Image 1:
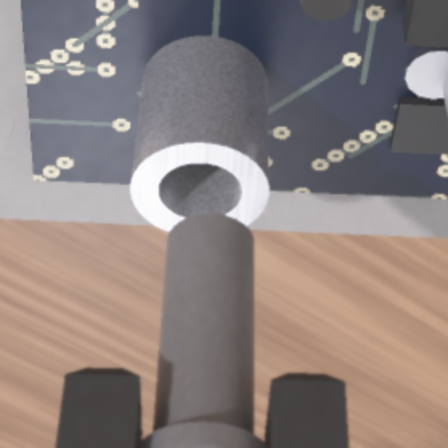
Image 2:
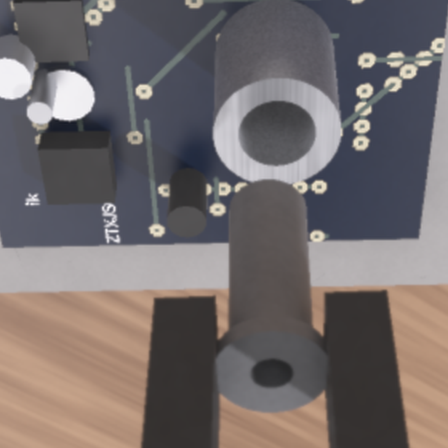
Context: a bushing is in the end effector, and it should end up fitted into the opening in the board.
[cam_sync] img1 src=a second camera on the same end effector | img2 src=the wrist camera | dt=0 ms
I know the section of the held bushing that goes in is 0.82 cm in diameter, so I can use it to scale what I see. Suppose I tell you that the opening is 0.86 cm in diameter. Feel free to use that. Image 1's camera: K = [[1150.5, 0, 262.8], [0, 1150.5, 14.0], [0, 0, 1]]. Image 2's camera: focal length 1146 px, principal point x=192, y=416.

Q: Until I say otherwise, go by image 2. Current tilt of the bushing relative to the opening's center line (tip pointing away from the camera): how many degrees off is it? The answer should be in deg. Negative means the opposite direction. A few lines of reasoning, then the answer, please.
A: Tip at x=267, y=210
20 mm back along its center line: x=271, y=343
If it were straight, that would be at x=271, y=343
The difference has a component of 0.0 px closer to the camera
At about 7.35 px/mm, that's 0.0 / 7.35 = 0.0 mm
Its tail end leans asin(0.0 / 20) = 0° that way
Final answer: 0

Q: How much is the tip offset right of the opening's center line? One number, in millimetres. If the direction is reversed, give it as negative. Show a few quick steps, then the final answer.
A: Tip at x=267, y=210, opening at x=277, y=134
Gap along the axis ≈ 9.2 mm
Pushed straight in, it lands at x=266, y=158
Its miss has a component of 11.6 px left
Scale that way ≈ 9.01 px/mm
Offset = 11.6 / 9.01 = 1.3 mm
Final answer: -1.3

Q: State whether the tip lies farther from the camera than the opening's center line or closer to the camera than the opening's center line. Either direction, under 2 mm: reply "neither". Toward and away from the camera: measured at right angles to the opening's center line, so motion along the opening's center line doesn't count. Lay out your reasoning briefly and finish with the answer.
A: Image 2: tip at x=267, y=210, opening at x=277, y=134
Image 1: tip at x=210, y=242, opening at x=200, y=191
Let g be the gap along the axis, d the offset away from image 2's camera, and s the offset to the right in image 2
s ≈ -1.3 mm
In image 2 it looks 7.9 mm out along the axis: 0.58 g + 0.82 d + 0.01 s = 7.9
In image 1 it looks 4.6 mm out along the axis: 0.74 g - 0.67 d + 0.01 s = 4.6
Solving: g = 9.1 mm, d = 3.2 mm
Final answer: farther
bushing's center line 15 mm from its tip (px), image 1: x=205, y=383
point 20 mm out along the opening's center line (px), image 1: x=191, y=361
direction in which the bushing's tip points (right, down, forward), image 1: [-0.01, -0.63, 0.78]
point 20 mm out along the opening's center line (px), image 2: x=281, y=254
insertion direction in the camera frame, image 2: [0.03, -0.75, 0.66]
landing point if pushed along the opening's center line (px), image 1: x=213, y=170

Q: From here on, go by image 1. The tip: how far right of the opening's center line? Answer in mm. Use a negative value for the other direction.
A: 1.2
